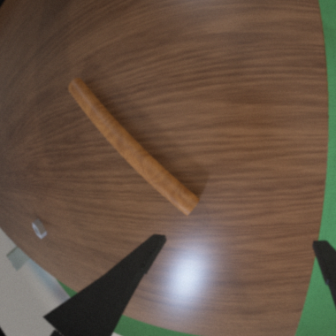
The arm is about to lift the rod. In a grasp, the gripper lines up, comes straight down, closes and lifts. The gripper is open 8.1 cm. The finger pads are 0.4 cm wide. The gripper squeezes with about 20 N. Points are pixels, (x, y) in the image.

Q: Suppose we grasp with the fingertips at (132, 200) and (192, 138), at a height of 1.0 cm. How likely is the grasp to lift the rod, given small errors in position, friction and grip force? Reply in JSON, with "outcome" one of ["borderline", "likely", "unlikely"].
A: {"outcome": "borderline"}
